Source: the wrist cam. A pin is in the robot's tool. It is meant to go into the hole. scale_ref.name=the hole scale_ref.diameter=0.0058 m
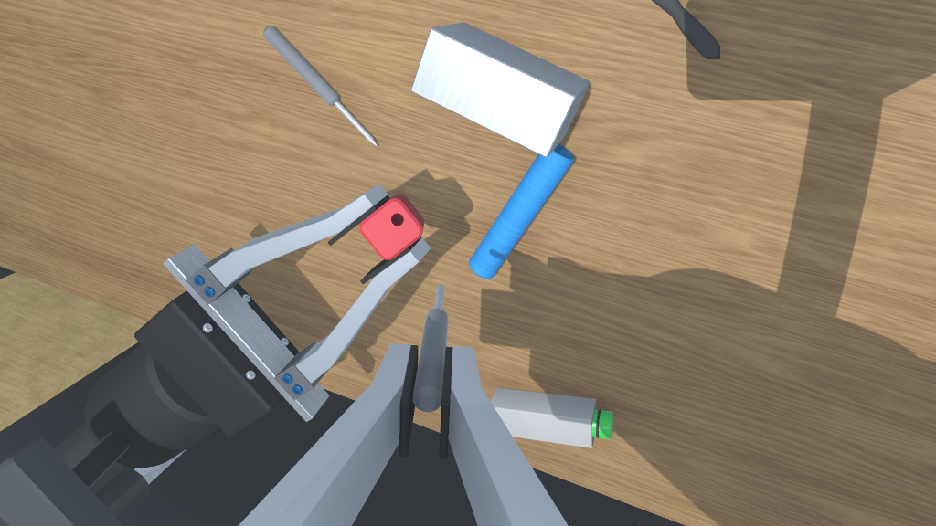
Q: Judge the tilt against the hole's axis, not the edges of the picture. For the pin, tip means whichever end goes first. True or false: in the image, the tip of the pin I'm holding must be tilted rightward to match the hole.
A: False

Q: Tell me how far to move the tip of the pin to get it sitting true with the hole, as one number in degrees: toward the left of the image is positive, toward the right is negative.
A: 3°

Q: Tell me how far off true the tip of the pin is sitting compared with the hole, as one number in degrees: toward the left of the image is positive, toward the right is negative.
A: -3°

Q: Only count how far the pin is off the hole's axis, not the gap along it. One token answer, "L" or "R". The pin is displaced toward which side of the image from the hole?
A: R

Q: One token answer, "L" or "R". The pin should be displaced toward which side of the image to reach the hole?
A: L

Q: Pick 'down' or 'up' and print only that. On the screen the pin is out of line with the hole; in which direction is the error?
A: down

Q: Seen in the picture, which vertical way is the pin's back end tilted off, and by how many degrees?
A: Down, 9°
